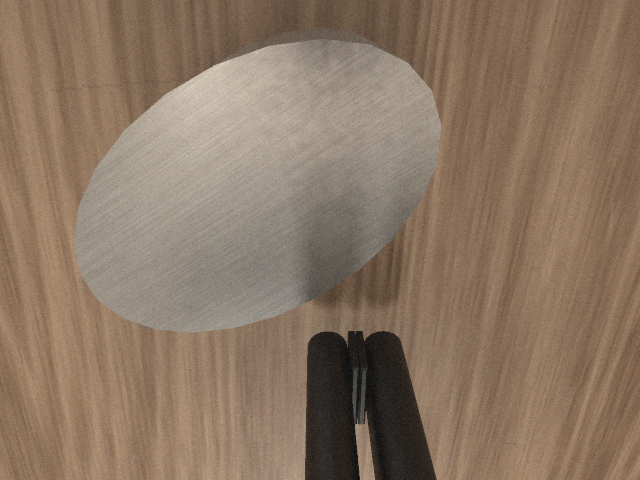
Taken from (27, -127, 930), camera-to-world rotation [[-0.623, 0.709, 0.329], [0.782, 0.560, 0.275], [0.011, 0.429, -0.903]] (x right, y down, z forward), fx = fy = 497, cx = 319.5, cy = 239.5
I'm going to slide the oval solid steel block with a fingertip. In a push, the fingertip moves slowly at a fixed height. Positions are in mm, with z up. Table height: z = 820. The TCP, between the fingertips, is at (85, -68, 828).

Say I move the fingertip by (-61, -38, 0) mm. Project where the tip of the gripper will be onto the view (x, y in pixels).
(407, 59)

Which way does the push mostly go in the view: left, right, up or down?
up

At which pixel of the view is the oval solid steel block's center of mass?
(260, 171)

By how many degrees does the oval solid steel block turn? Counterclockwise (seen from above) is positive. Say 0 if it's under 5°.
33

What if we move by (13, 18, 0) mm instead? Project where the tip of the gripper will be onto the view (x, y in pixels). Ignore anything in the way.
(374, 419)

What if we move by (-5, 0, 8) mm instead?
(369, 367)

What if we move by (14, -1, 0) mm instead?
(317, 387)

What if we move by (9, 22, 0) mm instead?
(393, 417)
